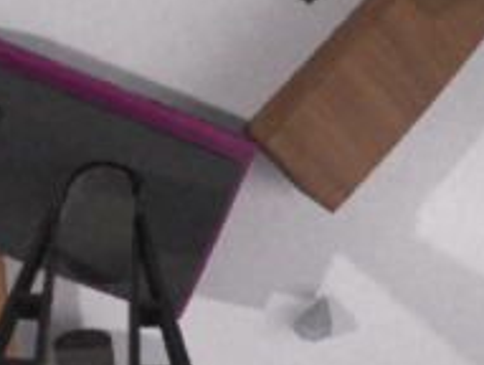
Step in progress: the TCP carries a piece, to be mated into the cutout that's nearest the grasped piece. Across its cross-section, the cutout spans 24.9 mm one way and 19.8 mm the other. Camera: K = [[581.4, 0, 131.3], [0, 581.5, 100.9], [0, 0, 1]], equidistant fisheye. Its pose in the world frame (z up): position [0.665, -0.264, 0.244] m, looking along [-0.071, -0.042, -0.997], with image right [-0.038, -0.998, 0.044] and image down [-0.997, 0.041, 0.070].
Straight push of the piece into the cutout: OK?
Not yet. Turn the piece 18° clockwise, as seen from its back end. Then slide it straight in.
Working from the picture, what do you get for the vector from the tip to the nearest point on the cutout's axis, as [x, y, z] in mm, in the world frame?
[-0.1, -0.5, 0.0]
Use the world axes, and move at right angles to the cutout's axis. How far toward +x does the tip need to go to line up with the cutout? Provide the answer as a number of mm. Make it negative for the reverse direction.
-0.1
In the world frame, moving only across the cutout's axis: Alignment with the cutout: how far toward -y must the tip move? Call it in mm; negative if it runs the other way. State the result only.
0.5
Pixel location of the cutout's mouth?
x=106, y=201
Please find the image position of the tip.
x=104, y=204
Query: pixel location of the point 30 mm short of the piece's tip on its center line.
x=104, y=232
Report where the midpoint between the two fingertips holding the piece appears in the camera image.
x=95, y=222
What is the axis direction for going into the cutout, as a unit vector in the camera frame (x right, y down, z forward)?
[-0.04, -0.07, 1.00]
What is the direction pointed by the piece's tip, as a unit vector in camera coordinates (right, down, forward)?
[-0.04, -0.07, 1.00]
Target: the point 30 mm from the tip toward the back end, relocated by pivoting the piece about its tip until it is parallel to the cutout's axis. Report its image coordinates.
x=104, y=232
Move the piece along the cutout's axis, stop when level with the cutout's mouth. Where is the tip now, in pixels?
x=104, y=201
